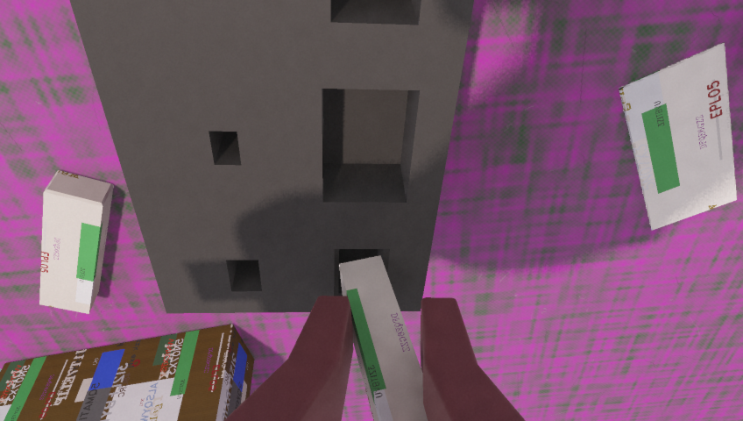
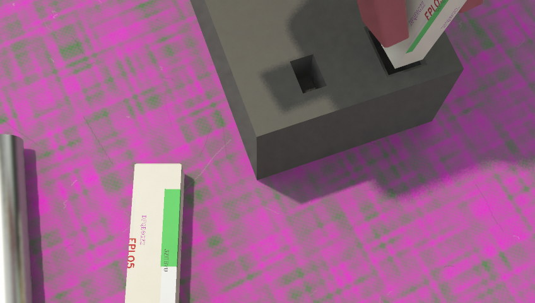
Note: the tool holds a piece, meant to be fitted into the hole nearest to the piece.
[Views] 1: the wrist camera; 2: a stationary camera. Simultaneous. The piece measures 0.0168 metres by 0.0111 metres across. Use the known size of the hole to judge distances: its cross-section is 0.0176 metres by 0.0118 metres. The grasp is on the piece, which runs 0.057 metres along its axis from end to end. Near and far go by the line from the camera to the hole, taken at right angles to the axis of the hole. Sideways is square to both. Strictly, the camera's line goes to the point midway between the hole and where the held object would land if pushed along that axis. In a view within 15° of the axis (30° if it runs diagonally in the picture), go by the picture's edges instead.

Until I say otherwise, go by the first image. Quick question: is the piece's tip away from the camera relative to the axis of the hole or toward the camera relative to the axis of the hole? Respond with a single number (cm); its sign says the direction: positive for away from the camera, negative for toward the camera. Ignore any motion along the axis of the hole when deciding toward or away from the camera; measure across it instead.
0.01
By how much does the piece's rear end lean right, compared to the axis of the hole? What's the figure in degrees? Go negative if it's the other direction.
11
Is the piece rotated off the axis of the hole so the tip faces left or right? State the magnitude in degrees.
Left, 11°
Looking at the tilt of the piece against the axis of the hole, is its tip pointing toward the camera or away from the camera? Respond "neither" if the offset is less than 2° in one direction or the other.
neither
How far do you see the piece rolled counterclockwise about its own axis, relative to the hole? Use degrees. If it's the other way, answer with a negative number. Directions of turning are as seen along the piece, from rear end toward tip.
5
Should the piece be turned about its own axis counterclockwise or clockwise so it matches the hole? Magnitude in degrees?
Clockwise, 5°
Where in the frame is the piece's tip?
[360, 279]
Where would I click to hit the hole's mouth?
[360, 275]
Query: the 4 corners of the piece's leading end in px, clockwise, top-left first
[341, 263], [377, 255], [378, 293], [345, 301]
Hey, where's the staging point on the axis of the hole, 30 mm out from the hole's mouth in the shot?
[365, 373]
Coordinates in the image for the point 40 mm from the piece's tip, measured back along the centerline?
[402, 415]
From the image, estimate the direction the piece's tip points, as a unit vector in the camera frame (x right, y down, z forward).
[-0.24, -0.64, 0.73]
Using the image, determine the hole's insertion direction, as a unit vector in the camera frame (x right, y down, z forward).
[-0.05, -0.65, 0.76]
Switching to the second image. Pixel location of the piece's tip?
[395, 44]
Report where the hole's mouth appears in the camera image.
[395, 45]
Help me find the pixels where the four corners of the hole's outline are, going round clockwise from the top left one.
[368, 29], [400, 19], [422, 62], [389, 73]
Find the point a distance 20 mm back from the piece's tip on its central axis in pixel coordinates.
[419, 8]
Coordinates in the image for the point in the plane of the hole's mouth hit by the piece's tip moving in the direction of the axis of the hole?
[395, 46]
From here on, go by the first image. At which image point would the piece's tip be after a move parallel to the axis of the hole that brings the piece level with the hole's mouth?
[360, 275]
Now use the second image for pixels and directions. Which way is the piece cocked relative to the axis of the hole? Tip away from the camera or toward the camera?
Toward
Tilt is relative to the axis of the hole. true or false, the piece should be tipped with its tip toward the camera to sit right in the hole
false
